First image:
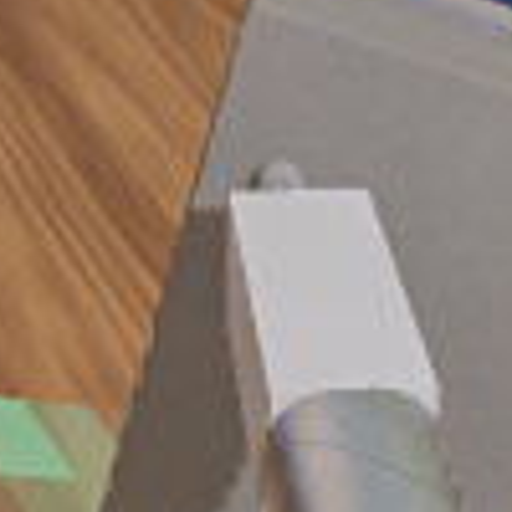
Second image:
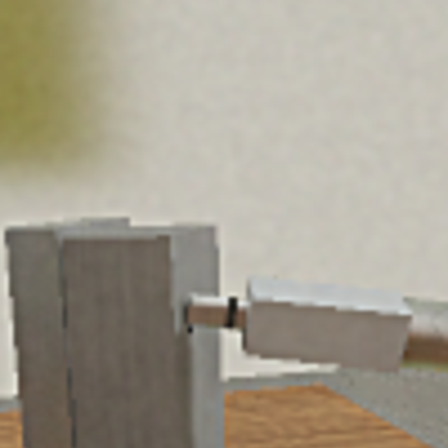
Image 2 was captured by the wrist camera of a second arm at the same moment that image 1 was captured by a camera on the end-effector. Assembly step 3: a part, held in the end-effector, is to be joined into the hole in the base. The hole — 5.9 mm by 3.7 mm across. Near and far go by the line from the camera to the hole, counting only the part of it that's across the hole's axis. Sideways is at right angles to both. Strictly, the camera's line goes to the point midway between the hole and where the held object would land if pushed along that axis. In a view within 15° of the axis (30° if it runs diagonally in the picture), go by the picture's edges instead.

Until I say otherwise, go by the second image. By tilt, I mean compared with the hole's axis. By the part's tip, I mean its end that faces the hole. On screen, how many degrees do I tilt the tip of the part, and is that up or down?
6°, down
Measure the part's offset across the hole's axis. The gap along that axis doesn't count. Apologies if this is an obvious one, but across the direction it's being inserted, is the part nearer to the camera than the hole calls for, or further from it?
nearer
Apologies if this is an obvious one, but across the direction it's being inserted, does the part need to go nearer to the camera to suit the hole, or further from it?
further
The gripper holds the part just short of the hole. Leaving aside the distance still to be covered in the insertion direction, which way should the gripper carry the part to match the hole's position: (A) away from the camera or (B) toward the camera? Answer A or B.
A
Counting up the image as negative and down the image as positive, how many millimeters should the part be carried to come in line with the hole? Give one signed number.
+1.2 mm
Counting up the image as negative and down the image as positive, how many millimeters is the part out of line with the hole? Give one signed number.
-1.2 mm
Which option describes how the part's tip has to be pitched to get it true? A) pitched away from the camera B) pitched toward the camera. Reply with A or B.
A
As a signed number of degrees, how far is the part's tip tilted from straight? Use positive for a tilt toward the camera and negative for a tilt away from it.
+17°
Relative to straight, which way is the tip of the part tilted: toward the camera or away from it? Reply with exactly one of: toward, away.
toward
